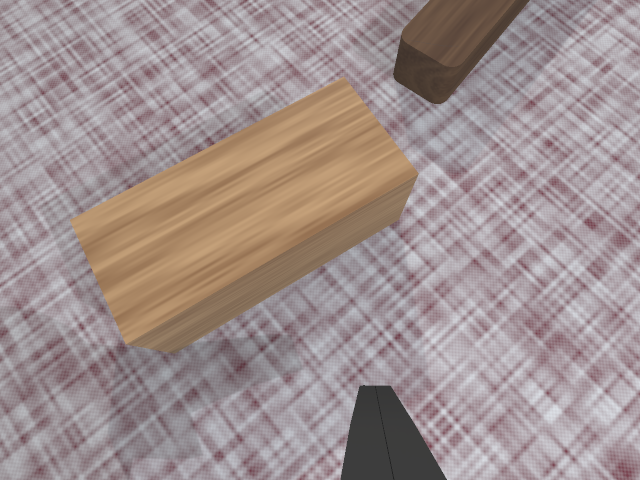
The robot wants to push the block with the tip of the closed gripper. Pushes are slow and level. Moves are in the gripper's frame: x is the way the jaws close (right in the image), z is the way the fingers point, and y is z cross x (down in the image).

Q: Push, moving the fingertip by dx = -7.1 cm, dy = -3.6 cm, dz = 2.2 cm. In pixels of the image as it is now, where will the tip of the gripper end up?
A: (143, 253)

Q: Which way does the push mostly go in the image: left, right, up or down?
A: left

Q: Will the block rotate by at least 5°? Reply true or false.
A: true

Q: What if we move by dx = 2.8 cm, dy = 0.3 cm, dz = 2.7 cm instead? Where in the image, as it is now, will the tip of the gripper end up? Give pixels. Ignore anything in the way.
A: (449, 361)

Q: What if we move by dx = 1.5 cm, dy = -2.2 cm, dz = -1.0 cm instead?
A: (440, 341)

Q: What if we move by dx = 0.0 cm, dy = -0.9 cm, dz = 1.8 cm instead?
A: (368, 338)
